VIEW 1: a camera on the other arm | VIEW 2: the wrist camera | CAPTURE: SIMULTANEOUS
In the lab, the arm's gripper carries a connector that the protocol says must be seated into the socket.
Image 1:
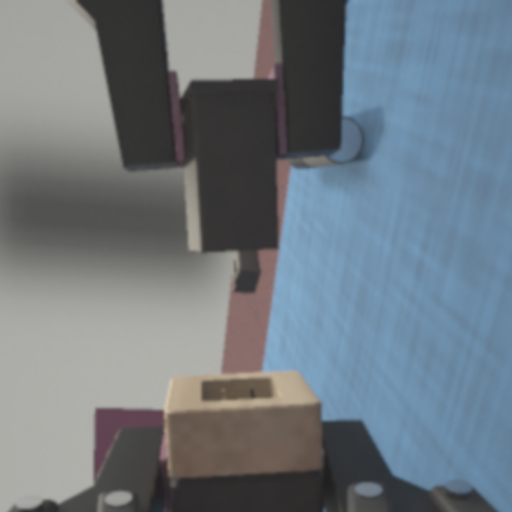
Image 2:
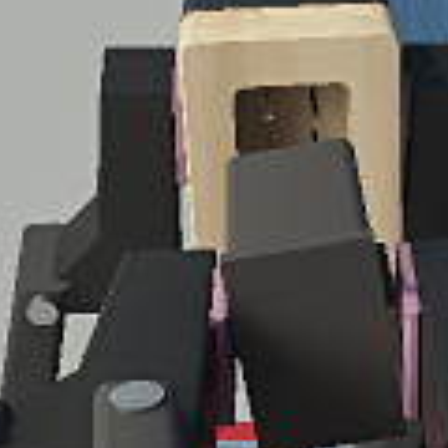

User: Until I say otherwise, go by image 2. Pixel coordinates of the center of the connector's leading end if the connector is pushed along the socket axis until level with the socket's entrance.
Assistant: (293, 144)

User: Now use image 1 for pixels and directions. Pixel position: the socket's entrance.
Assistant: (239, 388)

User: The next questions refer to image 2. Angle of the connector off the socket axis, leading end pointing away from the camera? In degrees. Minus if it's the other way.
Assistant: 0.0

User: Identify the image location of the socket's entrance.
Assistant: (295, 163)

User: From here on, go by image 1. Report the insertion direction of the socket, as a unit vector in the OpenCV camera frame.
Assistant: [0.05, 0.96, 0.26]

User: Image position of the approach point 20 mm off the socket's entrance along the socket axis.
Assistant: (234, 285)

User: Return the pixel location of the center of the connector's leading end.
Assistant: (231, 250)

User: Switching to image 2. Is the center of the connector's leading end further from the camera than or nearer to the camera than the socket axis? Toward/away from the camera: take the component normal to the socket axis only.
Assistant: nearer

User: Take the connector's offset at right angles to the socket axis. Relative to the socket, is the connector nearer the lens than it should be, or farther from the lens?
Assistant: Nearer

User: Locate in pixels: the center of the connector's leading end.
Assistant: (302, 230)

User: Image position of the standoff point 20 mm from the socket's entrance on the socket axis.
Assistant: (301, 227)

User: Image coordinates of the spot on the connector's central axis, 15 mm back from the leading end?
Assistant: (309, 290)

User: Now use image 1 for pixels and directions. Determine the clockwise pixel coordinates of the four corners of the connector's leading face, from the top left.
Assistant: (188, 251), (257, 248), (281, 249), (201, 253)

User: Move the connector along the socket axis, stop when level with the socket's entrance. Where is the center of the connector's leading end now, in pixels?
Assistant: (238, 385)

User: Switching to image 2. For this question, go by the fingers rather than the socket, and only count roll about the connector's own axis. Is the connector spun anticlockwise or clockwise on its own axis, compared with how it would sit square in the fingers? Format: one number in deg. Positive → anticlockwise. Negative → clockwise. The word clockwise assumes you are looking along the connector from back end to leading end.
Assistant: +7.3

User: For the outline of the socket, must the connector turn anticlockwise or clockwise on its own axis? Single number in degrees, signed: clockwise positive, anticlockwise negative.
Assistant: +7.3

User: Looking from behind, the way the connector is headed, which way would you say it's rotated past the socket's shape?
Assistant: Counterclockwise.

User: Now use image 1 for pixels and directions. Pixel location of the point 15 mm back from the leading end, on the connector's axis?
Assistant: (228, 168)
